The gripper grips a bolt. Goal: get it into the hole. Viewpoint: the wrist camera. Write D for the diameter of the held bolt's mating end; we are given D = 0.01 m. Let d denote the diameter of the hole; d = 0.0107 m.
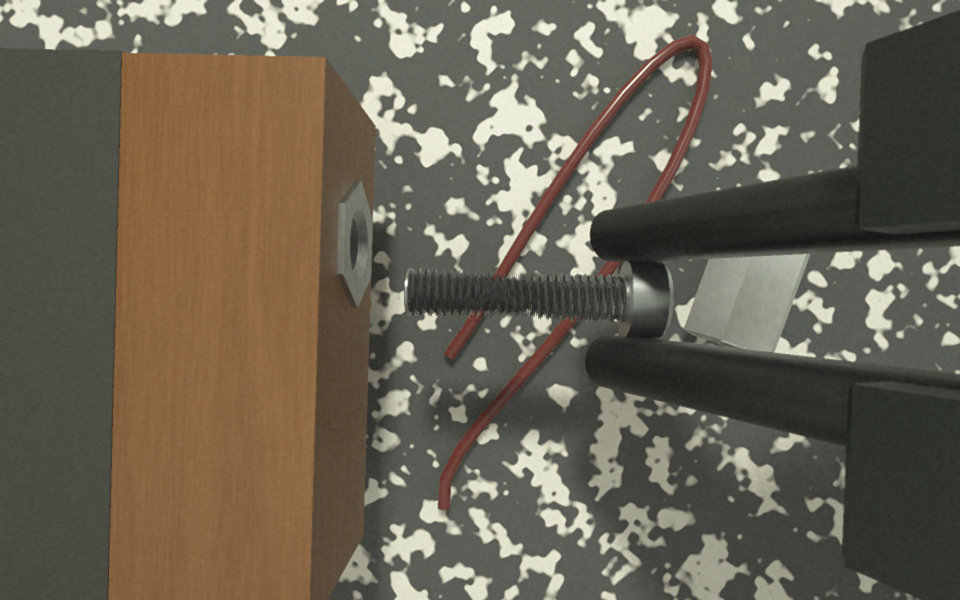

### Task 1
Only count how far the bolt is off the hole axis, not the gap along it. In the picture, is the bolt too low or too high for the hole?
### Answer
It's too low in the picture.
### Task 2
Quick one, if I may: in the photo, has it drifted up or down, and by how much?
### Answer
Down, 9.2 mm
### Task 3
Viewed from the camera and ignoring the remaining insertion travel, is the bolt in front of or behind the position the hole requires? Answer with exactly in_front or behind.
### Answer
behind
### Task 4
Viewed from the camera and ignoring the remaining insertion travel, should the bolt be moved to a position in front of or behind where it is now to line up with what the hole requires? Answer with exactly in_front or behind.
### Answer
in_front
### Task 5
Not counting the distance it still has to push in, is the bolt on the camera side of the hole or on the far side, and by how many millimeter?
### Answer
On the far side, 4.9 mm.
